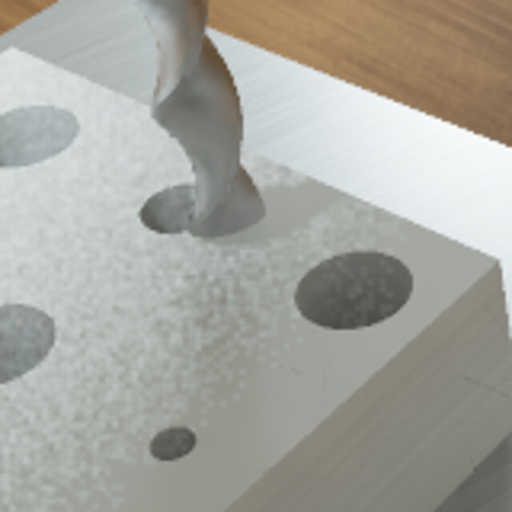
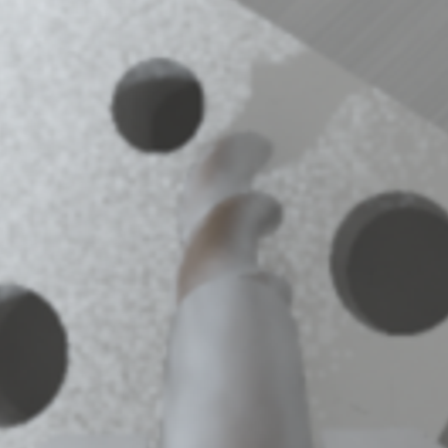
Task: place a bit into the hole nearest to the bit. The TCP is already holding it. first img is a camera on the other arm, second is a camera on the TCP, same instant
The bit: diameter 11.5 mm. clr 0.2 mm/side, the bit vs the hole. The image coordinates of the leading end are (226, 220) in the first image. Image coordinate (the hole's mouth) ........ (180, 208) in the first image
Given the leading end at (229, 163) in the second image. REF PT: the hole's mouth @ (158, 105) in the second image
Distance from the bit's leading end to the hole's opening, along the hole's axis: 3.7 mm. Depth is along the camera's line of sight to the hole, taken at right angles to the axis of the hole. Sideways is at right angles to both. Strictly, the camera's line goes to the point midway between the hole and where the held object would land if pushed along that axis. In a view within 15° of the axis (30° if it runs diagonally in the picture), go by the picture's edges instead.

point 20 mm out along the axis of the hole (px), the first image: (147, 100)
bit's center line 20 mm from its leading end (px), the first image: (205, 142)
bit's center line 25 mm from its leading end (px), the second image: (230, 217)
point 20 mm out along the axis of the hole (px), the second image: (130, 85)
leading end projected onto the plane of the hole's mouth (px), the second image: (233, 166)
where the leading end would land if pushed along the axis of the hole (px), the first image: (232, 239)
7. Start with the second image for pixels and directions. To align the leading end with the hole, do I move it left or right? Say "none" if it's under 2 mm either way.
left
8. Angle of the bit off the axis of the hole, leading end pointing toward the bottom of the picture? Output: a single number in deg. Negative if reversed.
-18
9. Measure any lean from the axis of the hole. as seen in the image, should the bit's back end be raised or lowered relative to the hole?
it should be raised.
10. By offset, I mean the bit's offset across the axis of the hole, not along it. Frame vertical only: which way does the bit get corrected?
Toward the top
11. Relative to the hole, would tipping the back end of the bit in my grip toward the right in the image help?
No
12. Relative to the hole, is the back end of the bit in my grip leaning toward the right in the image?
Yes
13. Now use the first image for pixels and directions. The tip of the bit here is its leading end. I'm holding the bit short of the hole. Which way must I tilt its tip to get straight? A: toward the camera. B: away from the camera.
A
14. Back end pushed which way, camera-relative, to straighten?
Away from the camera.
